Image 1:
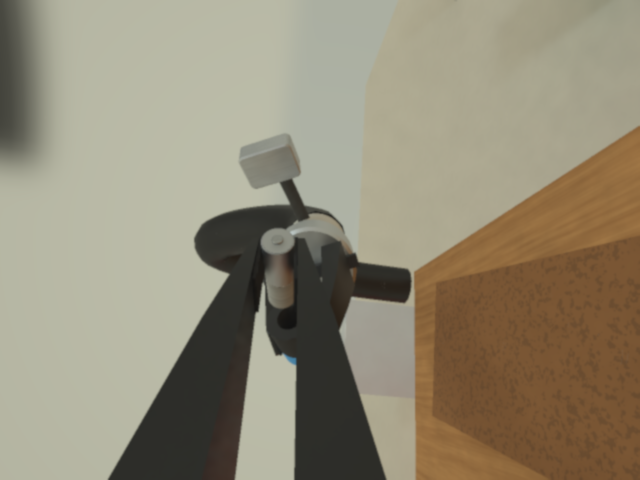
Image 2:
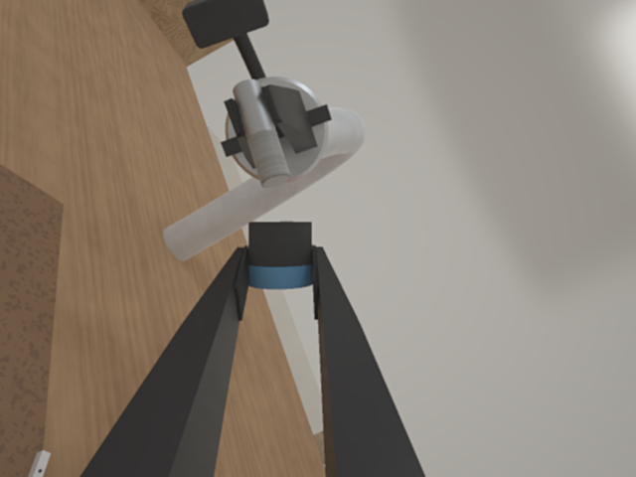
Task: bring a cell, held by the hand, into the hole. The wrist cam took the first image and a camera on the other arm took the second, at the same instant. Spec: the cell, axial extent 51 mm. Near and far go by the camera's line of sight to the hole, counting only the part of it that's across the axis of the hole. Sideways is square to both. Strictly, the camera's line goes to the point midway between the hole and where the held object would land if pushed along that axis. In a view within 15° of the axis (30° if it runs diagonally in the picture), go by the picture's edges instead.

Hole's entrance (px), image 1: [290, 317]
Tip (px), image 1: [281, 296]
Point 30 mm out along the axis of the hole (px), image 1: [271, 283]
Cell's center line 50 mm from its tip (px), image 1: [277, 240]
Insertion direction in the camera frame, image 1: [0.28, 0.70, 0.65]
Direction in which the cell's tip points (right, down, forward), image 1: [-0.04, 0.60, 0.80]
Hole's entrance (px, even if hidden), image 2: [280, 221]
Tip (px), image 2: [276, 181]
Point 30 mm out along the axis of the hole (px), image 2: [279, 156]
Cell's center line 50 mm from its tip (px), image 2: [246, 88]
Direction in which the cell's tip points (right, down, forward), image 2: [0.31, 0.93, -0.18]
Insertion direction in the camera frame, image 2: [0.01, 1.00, 0.03]
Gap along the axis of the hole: 18.6 mm
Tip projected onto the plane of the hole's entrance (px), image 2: [276, 221]
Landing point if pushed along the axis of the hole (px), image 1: [293, 316]

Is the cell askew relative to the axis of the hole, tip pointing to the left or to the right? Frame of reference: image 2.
Right

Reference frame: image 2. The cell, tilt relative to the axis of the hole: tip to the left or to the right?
Right

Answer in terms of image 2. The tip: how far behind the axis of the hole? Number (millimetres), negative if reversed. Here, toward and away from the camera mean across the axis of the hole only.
0.4

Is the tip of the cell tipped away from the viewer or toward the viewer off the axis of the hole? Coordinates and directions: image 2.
Toward

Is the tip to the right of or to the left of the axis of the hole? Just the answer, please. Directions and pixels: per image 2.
Left
